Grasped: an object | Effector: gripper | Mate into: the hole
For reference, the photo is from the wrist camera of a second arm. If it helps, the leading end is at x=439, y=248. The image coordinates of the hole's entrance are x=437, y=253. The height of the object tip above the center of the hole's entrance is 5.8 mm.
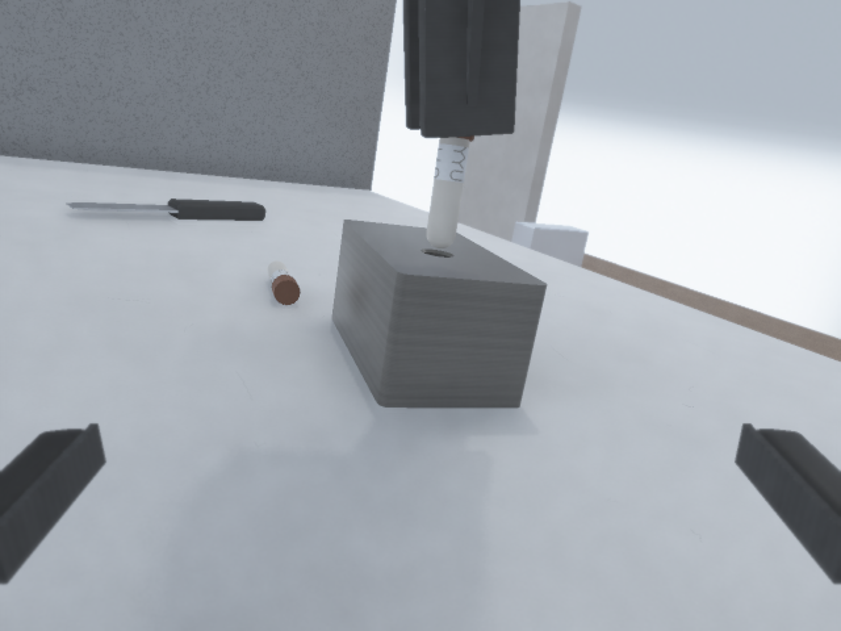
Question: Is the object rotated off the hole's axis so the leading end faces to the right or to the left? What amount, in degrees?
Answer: 1 deg right
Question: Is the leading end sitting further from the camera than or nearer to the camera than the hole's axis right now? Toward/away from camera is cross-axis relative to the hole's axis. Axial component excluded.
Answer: nearer
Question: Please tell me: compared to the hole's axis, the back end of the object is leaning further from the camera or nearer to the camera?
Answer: further
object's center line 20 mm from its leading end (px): x=448, y=181
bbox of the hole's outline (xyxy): [423, 249, 451, 256]
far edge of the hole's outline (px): x=437, y=250
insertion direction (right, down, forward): [-0.16, 0.95, 0.29]
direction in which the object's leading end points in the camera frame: [-0.14, 0.97, 0.20]
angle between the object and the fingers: 16 deg
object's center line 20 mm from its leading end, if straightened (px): x=450, y=181
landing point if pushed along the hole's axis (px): x=435, y=266
